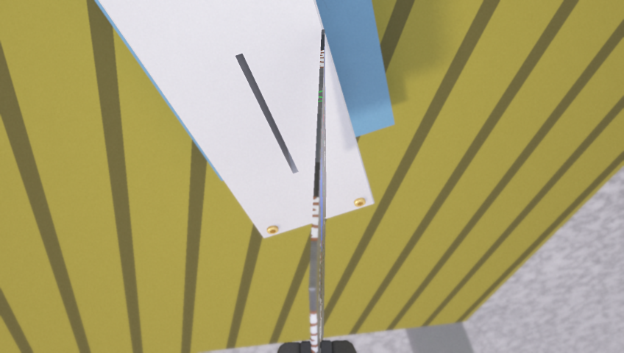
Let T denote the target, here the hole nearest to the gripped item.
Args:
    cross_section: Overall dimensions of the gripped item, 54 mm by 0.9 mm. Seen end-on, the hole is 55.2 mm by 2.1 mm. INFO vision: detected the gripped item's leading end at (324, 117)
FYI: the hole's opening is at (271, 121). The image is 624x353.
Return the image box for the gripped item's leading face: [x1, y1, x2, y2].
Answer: [321, 34, 326, 185]
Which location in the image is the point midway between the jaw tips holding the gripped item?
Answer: (316, 347)
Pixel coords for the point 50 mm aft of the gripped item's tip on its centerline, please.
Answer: (320, 239)
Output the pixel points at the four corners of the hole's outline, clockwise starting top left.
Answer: (235, 56), (242, 53), (298, 171), (292, 173)
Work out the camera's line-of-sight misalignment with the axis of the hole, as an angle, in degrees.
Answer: 46°
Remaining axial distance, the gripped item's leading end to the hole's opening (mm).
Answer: 7 mm
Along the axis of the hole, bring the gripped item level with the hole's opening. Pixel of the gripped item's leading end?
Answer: (319, 102)
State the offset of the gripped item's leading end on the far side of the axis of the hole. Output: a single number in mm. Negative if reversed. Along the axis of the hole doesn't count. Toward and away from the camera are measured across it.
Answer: -3
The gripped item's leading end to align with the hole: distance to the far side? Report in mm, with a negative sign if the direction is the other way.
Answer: +3
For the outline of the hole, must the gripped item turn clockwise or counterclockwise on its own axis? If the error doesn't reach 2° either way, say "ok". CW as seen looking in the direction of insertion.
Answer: counterclockwise
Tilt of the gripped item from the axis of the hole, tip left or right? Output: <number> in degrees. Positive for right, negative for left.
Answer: +11
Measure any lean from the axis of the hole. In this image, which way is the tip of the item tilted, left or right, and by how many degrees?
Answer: Right, 11 degrees
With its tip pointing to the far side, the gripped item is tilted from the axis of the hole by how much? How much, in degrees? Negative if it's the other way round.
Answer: +16
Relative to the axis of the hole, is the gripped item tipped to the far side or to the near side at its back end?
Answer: near side
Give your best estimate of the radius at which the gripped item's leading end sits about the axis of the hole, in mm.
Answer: 16 mm
